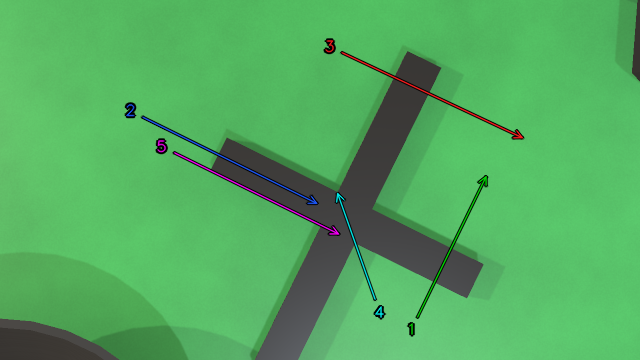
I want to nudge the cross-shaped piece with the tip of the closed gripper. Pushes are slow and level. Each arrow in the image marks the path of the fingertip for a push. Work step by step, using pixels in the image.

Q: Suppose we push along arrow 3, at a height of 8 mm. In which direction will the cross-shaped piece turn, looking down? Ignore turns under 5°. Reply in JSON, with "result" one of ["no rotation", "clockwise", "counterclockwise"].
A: Center of mass: (346, 217)
Path: (341, 52) to (522, 137)
Looking along the push, its line passes 68 mm left of the center of mass.
Pushing on the left turns it clockwise.
Answer: {"result": "clockwise"}
